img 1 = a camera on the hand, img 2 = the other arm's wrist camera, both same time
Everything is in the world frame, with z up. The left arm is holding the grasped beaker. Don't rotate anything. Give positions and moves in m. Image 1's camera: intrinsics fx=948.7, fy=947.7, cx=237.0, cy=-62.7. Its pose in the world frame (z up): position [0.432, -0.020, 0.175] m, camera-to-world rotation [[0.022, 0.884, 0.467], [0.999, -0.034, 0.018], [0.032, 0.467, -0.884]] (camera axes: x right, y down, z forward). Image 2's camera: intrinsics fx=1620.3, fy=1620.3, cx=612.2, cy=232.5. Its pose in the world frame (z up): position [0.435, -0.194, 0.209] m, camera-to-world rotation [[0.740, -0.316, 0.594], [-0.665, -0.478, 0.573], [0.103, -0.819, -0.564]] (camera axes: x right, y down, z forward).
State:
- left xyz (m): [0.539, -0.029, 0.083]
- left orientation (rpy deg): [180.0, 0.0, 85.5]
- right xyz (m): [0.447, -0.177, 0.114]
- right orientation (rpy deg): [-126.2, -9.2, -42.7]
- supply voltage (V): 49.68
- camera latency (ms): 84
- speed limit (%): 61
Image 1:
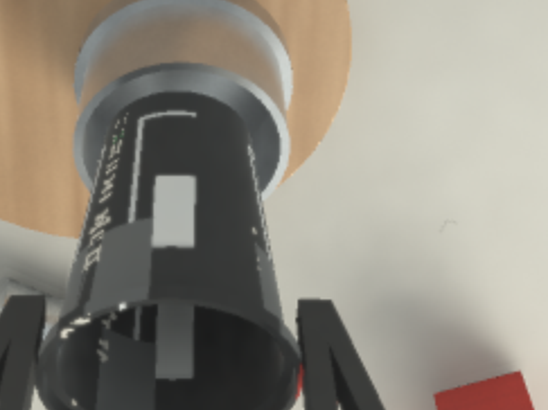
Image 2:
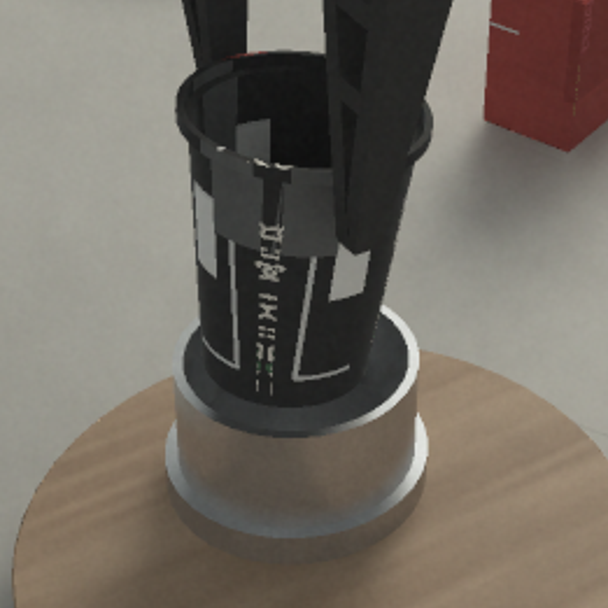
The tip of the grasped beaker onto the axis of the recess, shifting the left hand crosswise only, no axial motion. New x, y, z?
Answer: [0.541, -0.029, 0.083]
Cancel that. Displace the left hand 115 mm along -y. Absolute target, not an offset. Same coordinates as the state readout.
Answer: [0.539, -0.144, 0.083]
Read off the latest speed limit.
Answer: 61%
